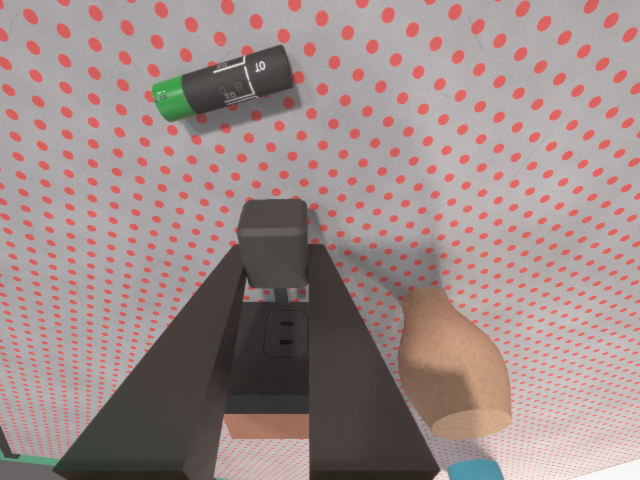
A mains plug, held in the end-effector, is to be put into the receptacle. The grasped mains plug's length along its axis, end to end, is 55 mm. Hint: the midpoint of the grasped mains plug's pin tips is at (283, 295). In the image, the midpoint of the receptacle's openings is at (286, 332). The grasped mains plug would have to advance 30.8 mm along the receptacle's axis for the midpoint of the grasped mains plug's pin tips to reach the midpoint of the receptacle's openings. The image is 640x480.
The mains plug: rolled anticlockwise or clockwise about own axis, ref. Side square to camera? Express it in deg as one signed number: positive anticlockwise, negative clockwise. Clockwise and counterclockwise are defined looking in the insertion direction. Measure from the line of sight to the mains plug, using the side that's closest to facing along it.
-9

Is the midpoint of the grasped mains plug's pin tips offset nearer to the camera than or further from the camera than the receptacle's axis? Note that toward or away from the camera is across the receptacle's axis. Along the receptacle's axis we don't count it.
Further

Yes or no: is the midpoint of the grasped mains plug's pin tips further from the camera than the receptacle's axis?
Yes

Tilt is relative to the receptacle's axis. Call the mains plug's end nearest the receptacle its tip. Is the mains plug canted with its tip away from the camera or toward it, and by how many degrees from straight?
Tip away from the camera, 2°

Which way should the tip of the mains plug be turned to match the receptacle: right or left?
Left

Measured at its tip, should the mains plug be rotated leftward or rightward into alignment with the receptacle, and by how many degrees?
Leftward, 2°

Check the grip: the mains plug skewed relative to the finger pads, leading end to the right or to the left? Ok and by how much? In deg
2 degrees right
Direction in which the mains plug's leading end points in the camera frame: [0.03, 0.76, 0.65]
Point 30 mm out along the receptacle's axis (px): (284, 298)
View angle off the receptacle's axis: 34 degrees
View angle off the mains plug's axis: 38 degrees
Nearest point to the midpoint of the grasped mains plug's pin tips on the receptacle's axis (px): (284, 297)
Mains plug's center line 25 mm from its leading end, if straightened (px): (280, 261)
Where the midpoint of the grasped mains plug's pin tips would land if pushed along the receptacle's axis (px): (285, 329)
